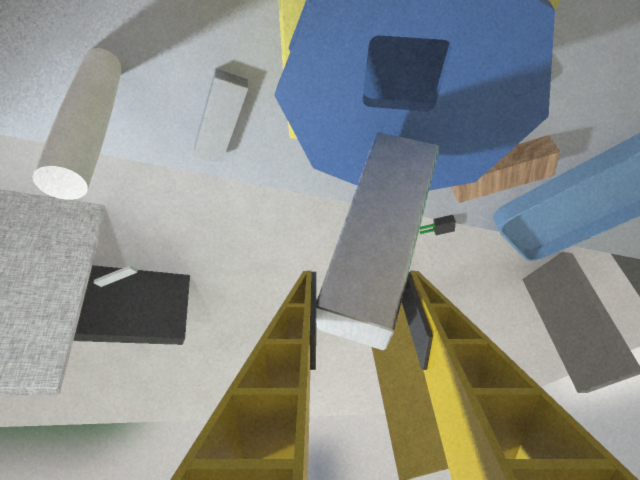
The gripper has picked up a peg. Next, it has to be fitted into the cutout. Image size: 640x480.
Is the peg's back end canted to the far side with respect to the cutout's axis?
Yes
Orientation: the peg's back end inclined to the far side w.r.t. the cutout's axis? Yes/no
Yes
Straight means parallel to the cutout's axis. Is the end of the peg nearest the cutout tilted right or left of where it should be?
right
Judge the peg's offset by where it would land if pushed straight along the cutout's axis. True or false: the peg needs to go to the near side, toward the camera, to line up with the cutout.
True
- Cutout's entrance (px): x=404, y=76
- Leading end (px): x=403, y=159
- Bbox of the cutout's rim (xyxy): [361, 34, 454, 112]
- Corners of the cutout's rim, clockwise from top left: x=369, y=34, x=454, y=40, x=433, y=112, x=361, y=106
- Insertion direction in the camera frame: [0.11, -0.80, 0.59]
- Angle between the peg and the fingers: 38 deg
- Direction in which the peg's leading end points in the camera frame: [0.32, -0.84, 0.44]
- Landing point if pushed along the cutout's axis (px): x=402, y=139
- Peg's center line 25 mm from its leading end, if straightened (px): x=403, y=204
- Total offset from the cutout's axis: 29.5 mm
